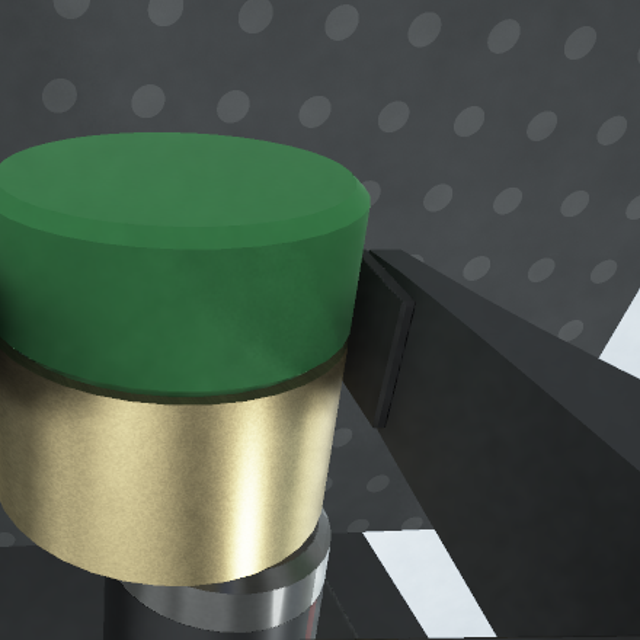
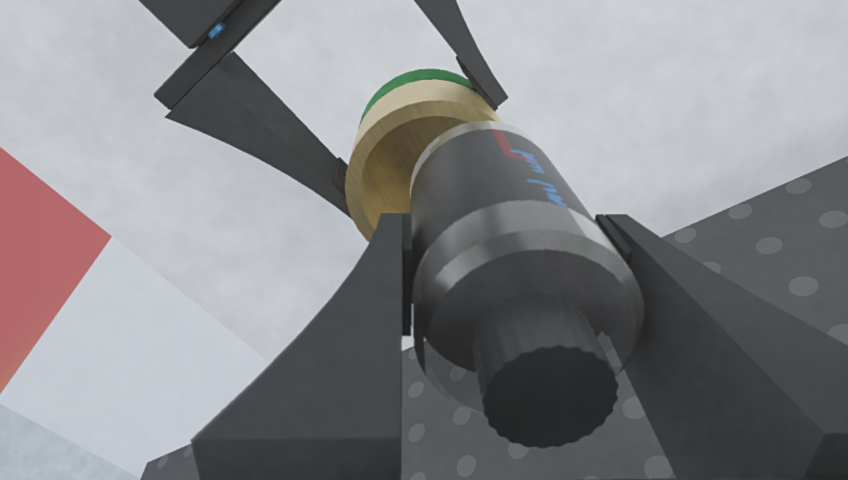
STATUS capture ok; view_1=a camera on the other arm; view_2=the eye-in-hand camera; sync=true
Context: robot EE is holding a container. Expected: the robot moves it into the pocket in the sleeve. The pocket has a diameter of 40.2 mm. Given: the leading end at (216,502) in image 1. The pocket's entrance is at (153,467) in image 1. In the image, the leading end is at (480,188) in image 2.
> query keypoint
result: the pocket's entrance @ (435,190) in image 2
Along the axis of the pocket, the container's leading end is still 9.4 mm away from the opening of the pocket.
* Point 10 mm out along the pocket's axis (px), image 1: (150,520)
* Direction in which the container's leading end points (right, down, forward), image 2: [-0.03, -0.45, 0.89]

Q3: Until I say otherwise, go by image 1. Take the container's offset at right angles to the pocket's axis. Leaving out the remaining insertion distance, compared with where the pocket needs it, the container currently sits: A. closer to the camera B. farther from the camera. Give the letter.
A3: B

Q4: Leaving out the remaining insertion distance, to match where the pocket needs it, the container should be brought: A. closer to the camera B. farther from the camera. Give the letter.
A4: A
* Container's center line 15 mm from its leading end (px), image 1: (210,575)
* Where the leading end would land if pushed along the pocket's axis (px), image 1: (221,452)
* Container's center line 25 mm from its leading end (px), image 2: (495,232)
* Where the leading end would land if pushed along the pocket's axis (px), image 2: (475,174)
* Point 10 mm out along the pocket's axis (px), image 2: (437,206)
